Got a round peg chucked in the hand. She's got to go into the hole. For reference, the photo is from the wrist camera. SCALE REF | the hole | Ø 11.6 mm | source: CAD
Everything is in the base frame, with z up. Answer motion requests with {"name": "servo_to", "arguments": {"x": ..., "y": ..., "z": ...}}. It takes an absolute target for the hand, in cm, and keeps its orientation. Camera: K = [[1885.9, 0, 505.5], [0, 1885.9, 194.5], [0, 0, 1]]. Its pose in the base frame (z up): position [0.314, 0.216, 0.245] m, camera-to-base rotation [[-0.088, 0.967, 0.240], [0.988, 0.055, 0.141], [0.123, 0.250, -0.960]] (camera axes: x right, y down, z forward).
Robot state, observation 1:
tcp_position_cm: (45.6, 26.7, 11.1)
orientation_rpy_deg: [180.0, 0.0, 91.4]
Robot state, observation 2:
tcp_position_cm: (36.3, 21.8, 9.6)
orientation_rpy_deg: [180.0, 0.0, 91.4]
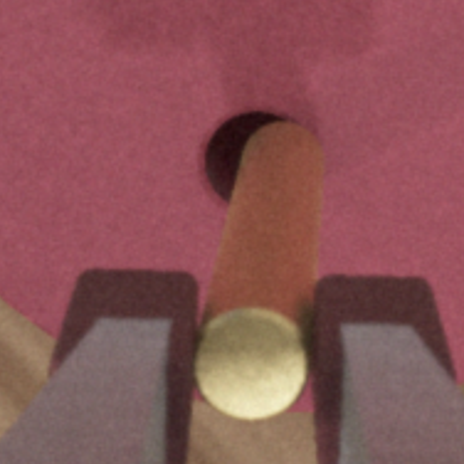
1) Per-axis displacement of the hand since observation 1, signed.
(-9.3, -4.9, -1.5)
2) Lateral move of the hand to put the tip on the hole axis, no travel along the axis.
{"name": "servo_to", "arguments": {"x": 36.4, "y": 21.5, "z": 9.6}}
